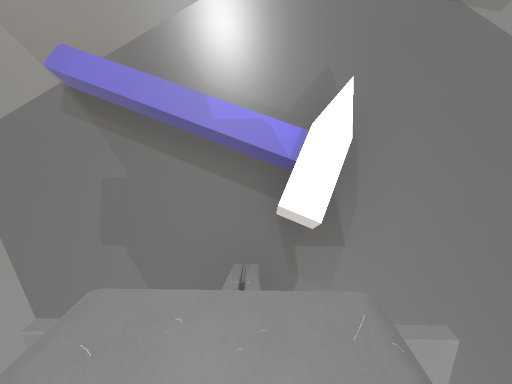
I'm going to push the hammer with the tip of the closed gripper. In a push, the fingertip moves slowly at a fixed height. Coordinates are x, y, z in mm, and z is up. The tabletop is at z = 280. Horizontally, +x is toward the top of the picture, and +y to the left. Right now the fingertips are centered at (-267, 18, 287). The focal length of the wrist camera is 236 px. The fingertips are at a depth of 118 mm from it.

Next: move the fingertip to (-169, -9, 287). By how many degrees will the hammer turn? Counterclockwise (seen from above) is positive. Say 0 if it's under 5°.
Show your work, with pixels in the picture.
The push goes from (246, 270) to (292, 100).
In the picture, it goes mostly up.
The center of mass is at (299, 154).
The push's line passes left of the center of mass.
Pushing up, left of the center of mass, turns it clockwise.
Answer: -36
